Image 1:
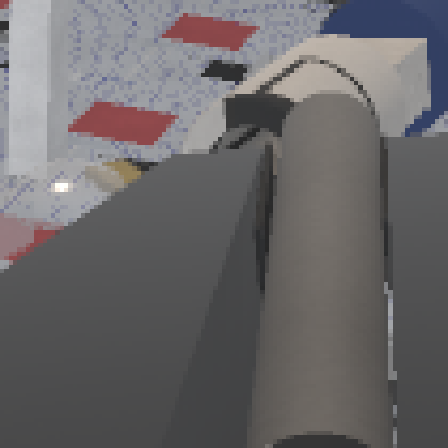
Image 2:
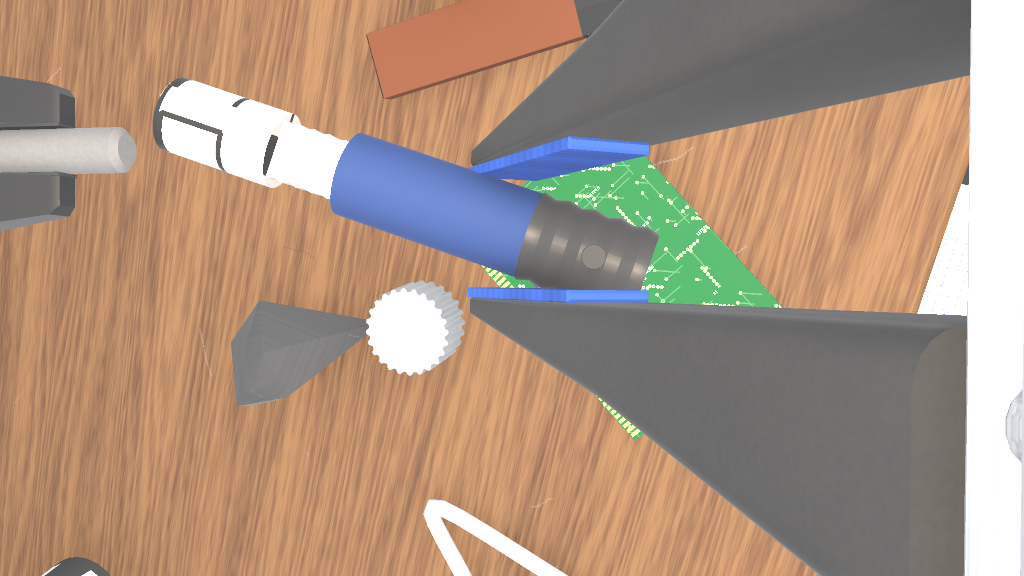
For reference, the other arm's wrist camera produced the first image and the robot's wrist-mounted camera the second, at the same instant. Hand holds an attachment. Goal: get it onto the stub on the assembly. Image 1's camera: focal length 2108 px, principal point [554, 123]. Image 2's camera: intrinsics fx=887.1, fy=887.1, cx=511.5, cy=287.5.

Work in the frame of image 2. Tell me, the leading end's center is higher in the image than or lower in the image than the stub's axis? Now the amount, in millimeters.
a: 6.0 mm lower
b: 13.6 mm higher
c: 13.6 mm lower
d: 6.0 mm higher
d
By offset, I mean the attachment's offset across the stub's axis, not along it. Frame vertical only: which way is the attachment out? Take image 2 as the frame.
Toward the top
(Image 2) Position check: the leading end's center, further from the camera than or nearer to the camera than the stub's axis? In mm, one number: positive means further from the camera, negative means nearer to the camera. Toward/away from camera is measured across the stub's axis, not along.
6.0
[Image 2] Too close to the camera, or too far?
Too far.
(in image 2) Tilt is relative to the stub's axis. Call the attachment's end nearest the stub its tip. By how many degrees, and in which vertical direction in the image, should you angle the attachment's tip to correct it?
19° down
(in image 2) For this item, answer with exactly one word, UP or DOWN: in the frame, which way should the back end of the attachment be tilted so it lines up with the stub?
UP
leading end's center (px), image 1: [253, 174]
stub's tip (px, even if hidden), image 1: [330, 134]
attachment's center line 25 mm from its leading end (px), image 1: [350, 95]
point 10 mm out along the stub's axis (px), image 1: [332, 100]
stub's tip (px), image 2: [127, 150]
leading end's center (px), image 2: [174, 114]
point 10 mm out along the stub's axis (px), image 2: [180, 148]
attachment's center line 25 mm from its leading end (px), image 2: [300, 157]
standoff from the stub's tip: 6.2 mm
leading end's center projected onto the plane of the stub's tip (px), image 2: [142, 115]
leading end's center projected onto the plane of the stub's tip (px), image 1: [249, 197]
